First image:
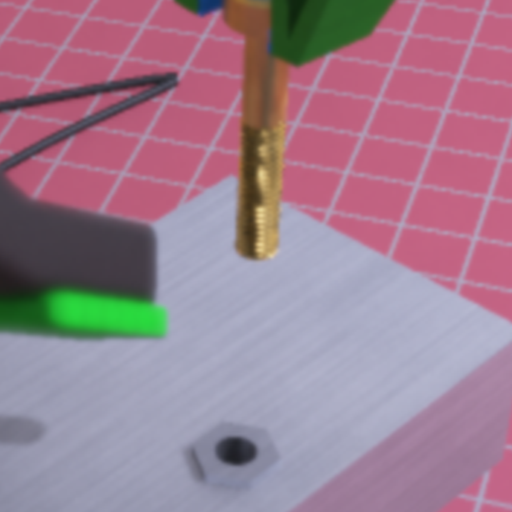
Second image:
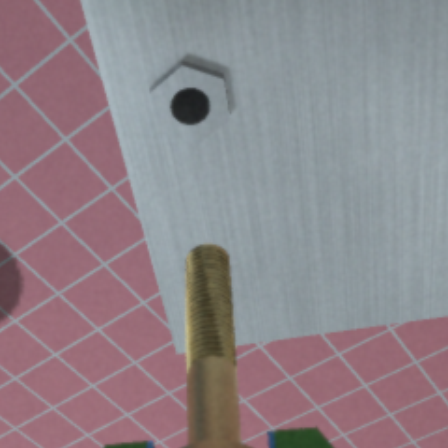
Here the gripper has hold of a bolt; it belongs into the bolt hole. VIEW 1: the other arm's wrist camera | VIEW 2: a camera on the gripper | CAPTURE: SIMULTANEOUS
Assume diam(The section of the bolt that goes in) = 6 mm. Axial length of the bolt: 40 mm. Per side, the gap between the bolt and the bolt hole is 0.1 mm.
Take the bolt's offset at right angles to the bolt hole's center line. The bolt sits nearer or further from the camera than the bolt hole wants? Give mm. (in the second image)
Further, 3 mm.
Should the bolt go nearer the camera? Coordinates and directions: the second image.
Yes
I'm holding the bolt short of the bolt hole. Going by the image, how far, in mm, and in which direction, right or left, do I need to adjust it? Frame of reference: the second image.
2 mm, left
